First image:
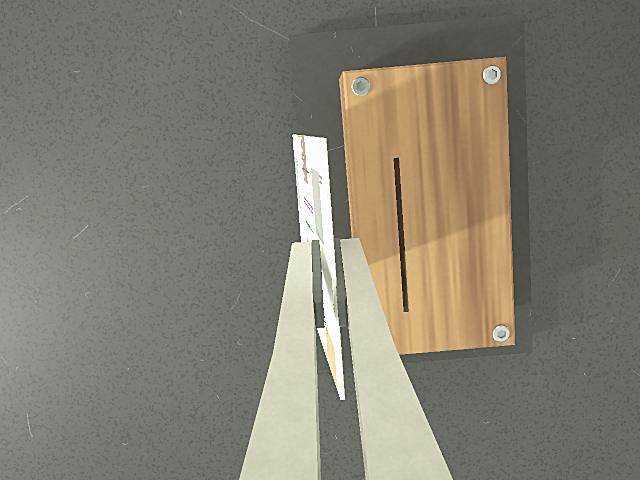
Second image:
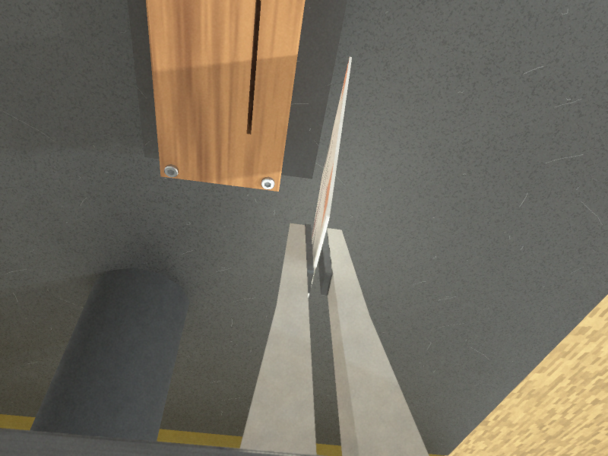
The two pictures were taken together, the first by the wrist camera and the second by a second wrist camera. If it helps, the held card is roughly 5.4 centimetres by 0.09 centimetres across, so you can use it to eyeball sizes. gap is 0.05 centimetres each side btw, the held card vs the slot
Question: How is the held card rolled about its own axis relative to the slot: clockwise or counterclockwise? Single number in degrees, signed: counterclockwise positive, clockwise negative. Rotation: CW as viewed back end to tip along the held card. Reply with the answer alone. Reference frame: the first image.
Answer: -1
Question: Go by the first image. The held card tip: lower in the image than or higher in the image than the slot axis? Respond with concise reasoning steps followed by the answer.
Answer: Tip at x=300, y=215, slot at x=401, y=236
Gap along the axis ≈ 6.7 mm
Pushed straight in, it lands at x=300, y=213
Its miss has a component of 23.7 px up in the image
Scale that way ≈ 2.83 px/mm
Offset = 23.7 / 2.83 = 8.4 mm
Answer: higher
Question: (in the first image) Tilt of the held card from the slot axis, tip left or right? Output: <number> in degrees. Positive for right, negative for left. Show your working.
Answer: Tip at x=300, y=215
50 mm back along its center line: x=315, y=242
If it were straight, that would be at x=295, y=243
The difference has a component of 20.3 px right
At about 3.89 px/mm, that's 20.3 / 3.89 = 5.2 mm
Its back end leans asin(5.2 / 50) = 6° that way, so its tip points left
Answer: -6
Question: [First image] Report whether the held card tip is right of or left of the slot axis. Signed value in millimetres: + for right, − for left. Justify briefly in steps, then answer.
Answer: Tip at x=300, y=215, slot at x=401, y=236
Gap along the axis ≈ 6.7 mm
Pushed straight in, it lands at x=300, y=213
Its miss has a component of 100.6 px left
Scale that way ≈ 2.87 px/mm
Offset = 100.6 / 2.87 = 35.1 mm
Answer: -35.1
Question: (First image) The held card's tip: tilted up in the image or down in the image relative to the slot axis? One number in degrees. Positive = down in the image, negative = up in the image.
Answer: 0
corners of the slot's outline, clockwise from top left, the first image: x=393, y=159, x=399, y=158, x=408, y=310, x=403, y=310
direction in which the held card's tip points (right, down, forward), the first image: [-0.11, -0.17, 0.98]
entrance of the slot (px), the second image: x=253, y=73
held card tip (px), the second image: x=335, y=121
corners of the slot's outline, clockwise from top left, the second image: x=255, y=0, x=261, y=1, x=251, y=133, x=246, y=132
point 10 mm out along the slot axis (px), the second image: x=250, y=86
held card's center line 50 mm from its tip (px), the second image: x=322, y=202
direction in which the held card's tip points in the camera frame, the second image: [0.12, -0.68, 0.72]
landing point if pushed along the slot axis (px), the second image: x=335, y=112
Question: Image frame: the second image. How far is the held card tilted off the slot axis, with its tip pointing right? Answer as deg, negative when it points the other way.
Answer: 6
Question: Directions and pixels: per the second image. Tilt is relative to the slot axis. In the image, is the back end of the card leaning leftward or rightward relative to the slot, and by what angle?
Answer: Leftward, 6°
